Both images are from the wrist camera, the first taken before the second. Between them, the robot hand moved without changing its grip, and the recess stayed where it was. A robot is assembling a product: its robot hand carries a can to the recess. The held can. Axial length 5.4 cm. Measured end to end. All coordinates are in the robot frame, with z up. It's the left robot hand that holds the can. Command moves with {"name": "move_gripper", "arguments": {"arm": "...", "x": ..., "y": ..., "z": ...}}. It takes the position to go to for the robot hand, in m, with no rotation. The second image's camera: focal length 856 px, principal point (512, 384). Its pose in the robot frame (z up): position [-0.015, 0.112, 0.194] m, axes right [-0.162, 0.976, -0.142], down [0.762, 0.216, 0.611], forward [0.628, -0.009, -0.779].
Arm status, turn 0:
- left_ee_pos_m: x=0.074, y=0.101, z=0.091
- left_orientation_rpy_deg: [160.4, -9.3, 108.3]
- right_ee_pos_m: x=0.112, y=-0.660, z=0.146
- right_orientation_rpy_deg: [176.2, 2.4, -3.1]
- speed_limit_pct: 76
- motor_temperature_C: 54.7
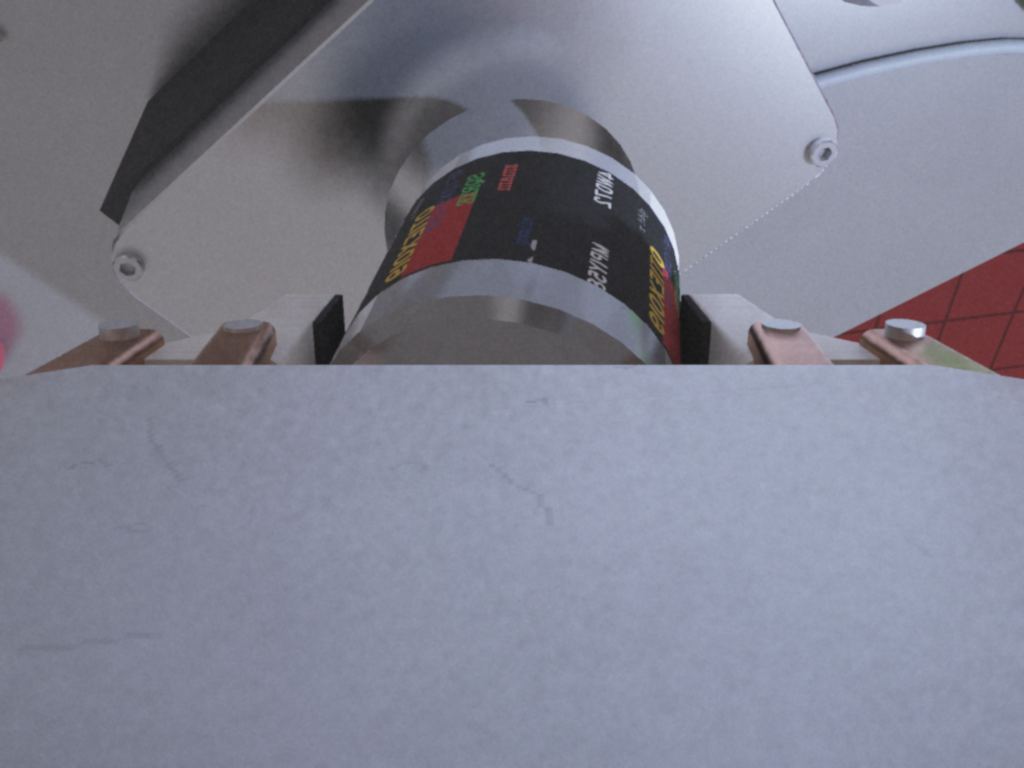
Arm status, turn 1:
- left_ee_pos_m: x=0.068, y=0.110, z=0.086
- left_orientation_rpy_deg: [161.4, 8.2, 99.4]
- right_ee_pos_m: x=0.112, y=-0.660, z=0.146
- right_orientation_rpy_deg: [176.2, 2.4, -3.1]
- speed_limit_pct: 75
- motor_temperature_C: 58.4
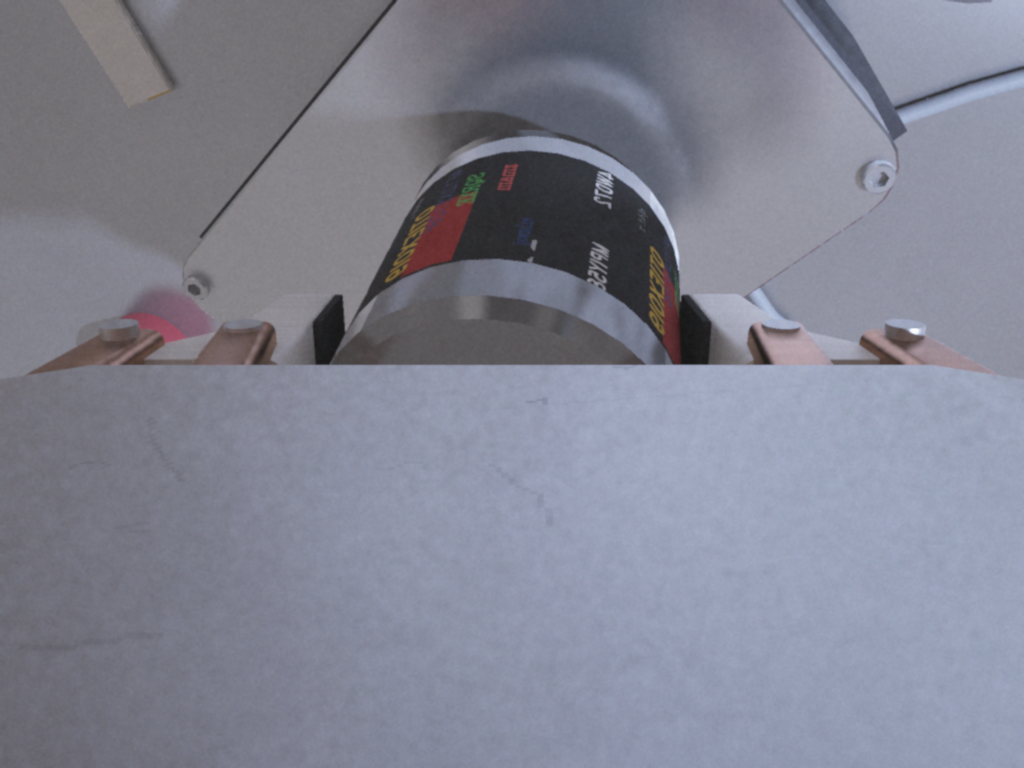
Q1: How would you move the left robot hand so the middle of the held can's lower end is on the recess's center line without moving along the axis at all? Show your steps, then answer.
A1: Now at x=0.068, y=0.110, z=0.086
Move by x=0.006, y=-0.001, z=0.000
x: 0.068 + 0.006 = 0.074
y: 0.110 - 0.001 = 0.109
z: 0.086 + 0.000 = 0.086
Answer: {"name": "move_gripper", "arguments": {"arm": "left", "x": 0.074, "y": 0.109, "z": 0.086}}
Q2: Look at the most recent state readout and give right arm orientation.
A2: [176.2, 2.4, -3.1]
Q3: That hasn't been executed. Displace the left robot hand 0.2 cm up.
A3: {"name": "move_gripper", "arguments": {"arm": "left", "x": 0.068, "y": 0.110, "z": 0.088}}
